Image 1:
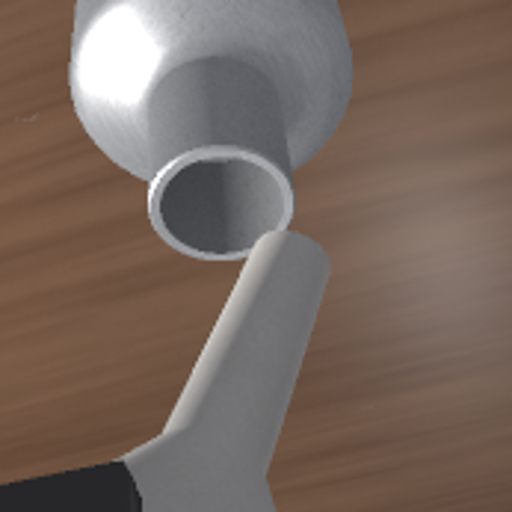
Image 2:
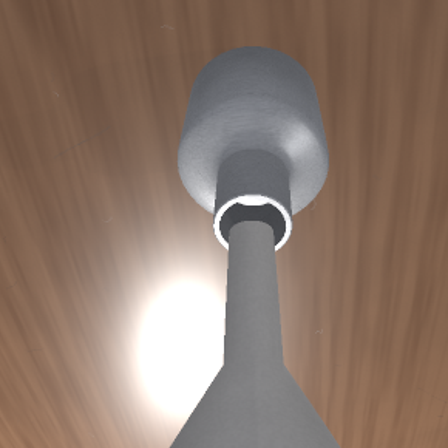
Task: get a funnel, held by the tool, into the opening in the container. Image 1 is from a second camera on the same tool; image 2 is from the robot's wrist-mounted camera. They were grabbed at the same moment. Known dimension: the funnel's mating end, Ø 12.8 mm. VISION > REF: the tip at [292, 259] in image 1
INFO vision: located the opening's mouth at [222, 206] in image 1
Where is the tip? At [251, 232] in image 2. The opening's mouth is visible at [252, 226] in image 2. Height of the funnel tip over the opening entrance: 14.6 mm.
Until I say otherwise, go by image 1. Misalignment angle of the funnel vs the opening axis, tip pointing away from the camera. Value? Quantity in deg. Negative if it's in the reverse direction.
-5
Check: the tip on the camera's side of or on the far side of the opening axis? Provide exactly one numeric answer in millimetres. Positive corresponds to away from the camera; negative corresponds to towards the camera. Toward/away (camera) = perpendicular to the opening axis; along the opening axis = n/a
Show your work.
Image 1: tip at [292, 259], opening at [222, 206]
Image 2: tip at [251, 232], opening at [252, 226]
Let g be the gap along the axis, d the offset away from image 1's camera, and s the offset to the right in image 1
s ≈ 8.6 mm
In image 1 it looks 7.3 mm out along the axis: 0.61 g + 0.79 d - 0.03 s = 7.3
In image 2 it looks -0.3 mm across the axis (right is positive): 0.99 d + 0.15 s = -0.3
Solving: g = 14.5 mm, d = -1.6 mm
Final answer: -1.6
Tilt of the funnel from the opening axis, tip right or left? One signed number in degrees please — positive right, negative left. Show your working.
Tip at [292, 259]
30 mm back along its center line: [219, 440]
If it were straight, that would be at [313, 432]
The difference has a component of 94.5 px left
At about 8.8 px/mm, that's 94.5 / 8.8 = 10.7 mm
Its rear end leans asin(10.7 / 30) = 21° that way, so its tip points right
Final answer: +21
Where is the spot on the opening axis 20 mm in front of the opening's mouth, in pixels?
[229, 301]
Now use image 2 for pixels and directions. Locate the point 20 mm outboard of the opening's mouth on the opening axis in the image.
[252, 275]
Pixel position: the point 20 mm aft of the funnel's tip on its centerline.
[252, 309]
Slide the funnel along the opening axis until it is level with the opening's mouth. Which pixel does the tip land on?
[251, 198]
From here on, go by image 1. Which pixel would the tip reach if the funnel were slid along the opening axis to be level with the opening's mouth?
[283, 191]
